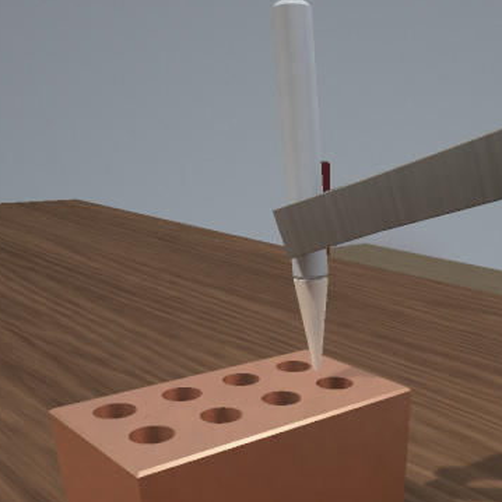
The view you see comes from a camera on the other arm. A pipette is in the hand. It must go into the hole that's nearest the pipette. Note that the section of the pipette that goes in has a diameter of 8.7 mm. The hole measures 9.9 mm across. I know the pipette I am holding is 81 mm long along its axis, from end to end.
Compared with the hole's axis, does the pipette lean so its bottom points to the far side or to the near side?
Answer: near side
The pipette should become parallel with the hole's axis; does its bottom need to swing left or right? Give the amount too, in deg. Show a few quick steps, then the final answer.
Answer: Bottom at [317, 370]
50 mm back along its center line: [302, 159]
If it were straight, that would be at [316, 159]
The difference has a component of 14.5 px left
At about 4.32 px/mm, that's 14.5 / 4.32 = 3.4 mm
Its top leans asin(3.4 / 50) = 4° that way, so its bottom points right
Answer: 4° left
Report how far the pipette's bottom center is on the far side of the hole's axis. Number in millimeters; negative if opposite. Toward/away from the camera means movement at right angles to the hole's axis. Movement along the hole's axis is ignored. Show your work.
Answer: Bottom at [317, 370], hole at [334, 383]
Gap along the axis ≈ 3.1 mm
Pushed straight in, it lands at [317, 381]
Its miss has a component of 1.7 px to the far side
Scale that way ≈ 1.28 px/mm
Offset = 1.7 / 1.28 = 1.3 mm
Answer: 1.3
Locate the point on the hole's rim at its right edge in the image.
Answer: [353, 383]
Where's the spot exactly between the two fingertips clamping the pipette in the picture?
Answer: [291, 230]
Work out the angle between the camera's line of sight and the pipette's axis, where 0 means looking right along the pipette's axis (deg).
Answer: 77
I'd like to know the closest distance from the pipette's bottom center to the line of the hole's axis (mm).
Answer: 4.8
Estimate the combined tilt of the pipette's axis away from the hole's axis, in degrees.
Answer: 7
